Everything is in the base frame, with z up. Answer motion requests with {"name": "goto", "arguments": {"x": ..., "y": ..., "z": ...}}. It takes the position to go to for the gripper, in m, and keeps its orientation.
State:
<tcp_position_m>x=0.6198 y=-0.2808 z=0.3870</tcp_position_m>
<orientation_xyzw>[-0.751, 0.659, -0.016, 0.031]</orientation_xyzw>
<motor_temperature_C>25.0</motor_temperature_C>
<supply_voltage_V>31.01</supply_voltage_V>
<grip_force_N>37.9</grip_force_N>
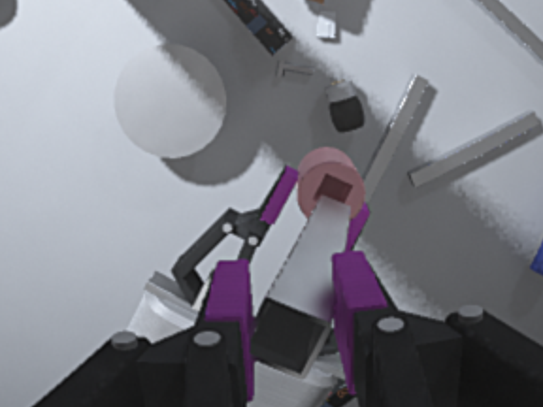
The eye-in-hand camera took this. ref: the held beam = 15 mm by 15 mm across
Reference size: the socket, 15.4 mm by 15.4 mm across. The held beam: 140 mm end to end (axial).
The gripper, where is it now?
x=0.6198 y=-0.2808 z=0.3870
